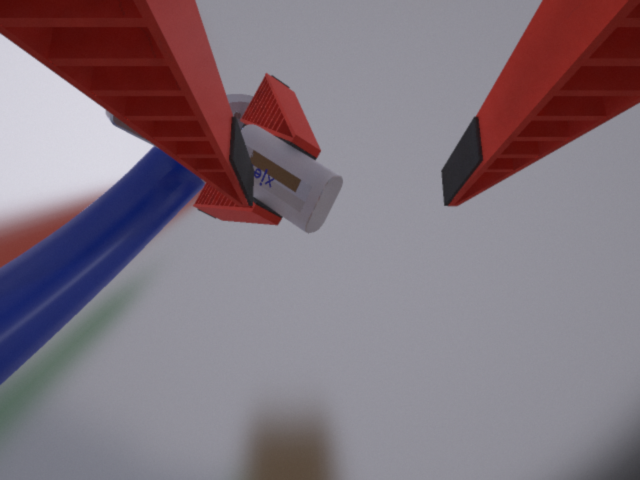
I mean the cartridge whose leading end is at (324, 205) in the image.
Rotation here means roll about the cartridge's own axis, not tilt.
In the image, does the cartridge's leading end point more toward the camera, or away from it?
Toward

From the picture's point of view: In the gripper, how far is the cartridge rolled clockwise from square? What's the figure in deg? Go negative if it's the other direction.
-13

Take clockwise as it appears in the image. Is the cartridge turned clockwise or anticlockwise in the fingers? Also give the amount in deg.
Anticlockwise, 13°
